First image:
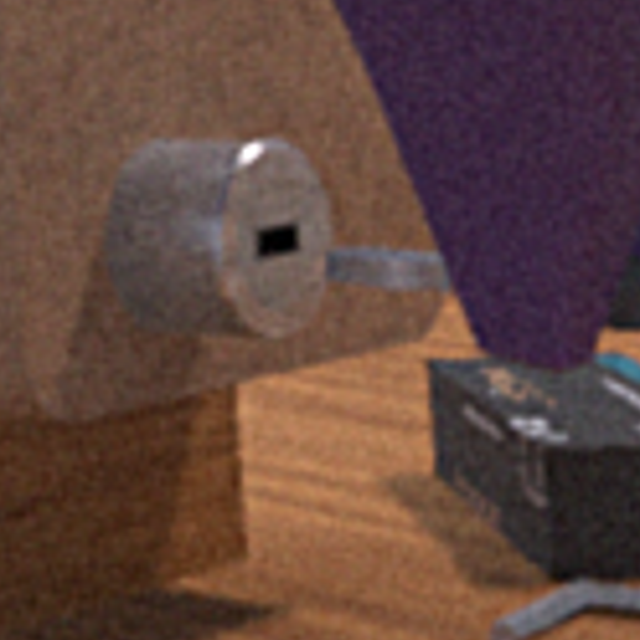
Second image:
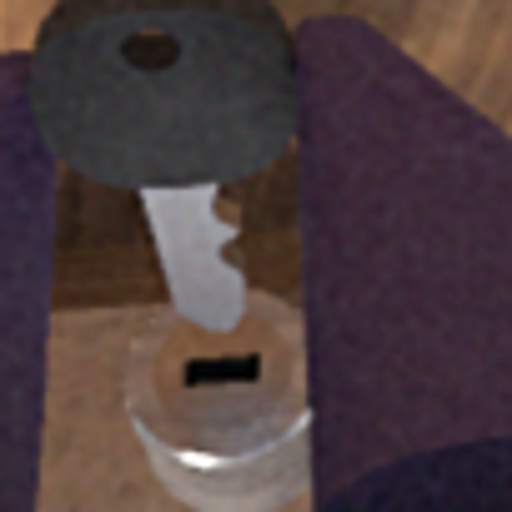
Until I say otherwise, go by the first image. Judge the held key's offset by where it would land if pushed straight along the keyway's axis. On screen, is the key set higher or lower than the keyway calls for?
lower
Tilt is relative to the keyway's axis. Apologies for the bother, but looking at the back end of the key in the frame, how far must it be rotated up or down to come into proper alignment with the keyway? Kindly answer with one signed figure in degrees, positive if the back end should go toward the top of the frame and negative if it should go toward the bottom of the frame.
+2°
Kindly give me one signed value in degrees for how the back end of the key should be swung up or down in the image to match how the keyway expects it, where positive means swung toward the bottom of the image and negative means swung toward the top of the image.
-2°
